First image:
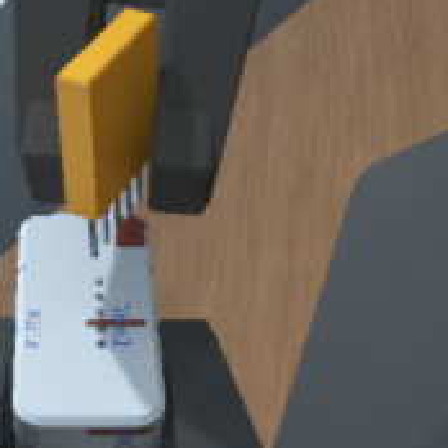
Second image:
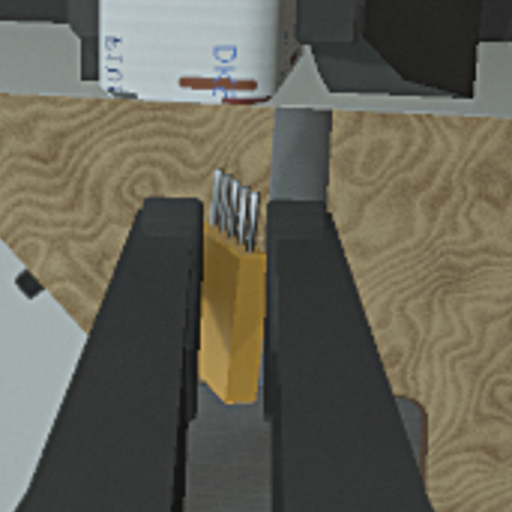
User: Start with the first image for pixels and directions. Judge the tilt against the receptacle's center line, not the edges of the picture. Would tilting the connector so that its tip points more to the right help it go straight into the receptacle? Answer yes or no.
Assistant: no
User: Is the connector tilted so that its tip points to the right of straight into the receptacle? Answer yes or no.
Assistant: yes
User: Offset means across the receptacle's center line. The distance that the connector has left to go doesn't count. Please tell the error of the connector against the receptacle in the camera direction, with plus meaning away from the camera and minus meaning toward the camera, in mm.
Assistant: +2.4 mm
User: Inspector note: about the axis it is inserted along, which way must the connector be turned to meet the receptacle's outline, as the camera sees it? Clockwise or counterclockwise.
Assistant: counterclockwise
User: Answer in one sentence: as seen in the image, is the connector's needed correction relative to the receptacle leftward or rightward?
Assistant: Its needed correction is leftward.
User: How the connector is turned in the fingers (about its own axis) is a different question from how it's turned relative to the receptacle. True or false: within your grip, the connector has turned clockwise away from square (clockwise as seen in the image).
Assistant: True
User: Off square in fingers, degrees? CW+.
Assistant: +22°
